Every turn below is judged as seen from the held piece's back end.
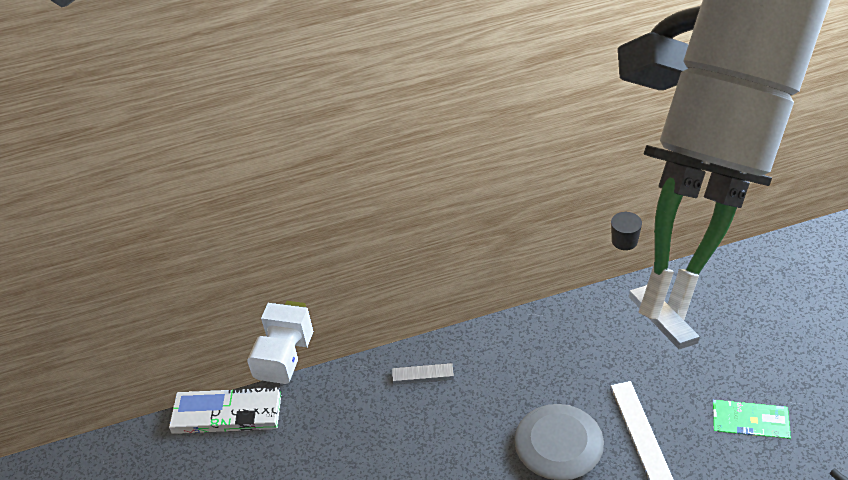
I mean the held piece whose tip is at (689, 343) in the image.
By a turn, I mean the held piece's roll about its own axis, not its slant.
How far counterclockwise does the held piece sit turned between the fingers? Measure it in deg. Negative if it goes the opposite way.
-25.4
